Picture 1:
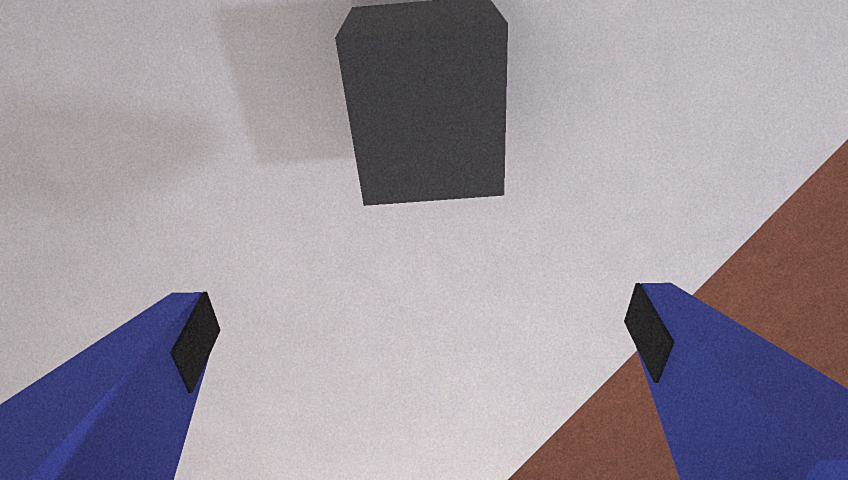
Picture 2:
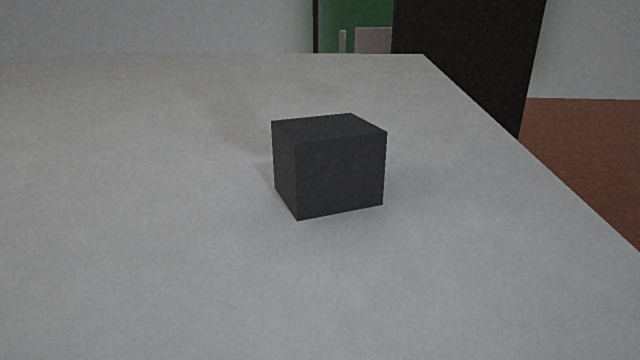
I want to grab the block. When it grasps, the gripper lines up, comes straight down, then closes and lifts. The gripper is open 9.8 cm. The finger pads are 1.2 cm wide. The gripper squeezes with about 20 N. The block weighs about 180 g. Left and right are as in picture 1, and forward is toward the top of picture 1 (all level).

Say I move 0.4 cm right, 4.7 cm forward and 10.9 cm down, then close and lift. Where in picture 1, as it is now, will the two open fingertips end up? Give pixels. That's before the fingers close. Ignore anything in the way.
(294, 7) and (564, 3)

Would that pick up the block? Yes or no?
Yes

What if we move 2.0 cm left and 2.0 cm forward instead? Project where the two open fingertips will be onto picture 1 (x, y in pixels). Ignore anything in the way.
(97, 242) and (559, 233)

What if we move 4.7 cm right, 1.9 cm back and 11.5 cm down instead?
(413, 163) and (630, 159)

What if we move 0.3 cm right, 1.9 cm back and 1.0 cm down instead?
(255, 335) and (611, 328)

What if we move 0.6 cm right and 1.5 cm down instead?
(256, 270) and (630, 263)
